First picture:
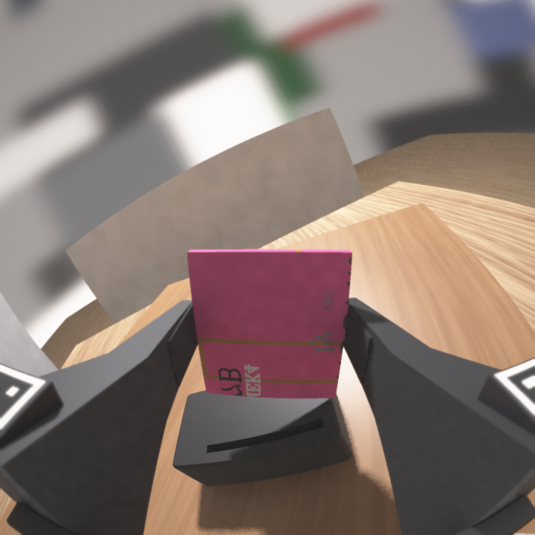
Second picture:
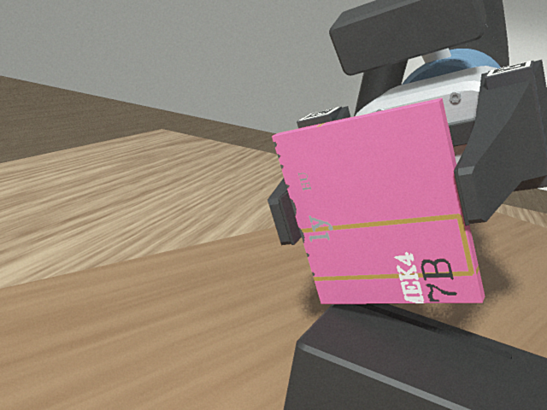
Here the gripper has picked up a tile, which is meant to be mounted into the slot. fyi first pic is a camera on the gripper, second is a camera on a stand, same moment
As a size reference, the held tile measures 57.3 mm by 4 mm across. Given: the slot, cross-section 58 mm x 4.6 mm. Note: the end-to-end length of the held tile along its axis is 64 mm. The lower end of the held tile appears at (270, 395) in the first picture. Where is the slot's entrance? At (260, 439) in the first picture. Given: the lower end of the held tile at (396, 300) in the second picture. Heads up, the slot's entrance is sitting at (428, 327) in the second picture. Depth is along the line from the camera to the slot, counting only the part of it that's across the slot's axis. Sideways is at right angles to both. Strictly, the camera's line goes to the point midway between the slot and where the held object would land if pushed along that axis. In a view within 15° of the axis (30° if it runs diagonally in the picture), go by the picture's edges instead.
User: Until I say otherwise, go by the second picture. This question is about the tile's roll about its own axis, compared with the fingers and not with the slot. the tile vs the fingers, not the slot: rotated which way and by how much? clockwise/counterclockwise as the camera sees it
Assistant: clockwise, 5°
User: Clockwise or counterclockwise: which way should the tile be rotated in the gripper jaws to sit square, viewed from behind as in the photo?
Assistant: Counterclockwise
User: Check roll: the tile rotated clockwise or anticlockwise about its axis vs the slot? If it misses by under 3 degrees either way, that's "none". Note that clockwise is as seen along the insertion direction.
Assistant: clockwise
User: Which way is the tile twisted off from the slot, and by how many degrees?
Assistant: Clockwise, 5°
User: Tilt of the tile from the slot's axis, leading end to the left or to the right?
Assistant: right
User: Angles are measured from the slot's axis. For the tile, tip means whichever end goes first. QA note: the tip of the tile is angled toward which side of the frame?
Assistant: Right
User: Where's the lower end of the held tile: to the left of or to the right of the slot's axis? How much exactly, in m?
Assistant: left, 0.0124 m
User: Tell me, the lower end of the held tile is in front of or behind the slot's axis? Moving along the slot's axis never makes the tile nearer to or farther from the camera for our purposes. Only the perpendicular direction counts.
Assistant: in front
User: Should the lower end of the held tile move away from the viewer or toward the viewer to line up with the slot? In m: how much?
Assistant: away, 0.0131 m
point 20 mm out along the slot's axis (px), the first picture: (238, 418)
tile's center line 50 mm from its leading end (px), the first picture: (268, 290)
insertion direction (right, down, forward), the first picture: [0.42, 0.82, 0.38]
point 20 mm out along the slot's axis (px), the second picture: (441, 277)
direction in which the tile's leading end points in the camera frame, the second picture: [0.28, 0.93, 0.24]
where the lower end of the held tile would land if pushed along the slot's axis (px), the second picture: (389, 332)
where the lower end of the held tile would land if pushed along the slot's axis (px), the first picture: (280, 408)
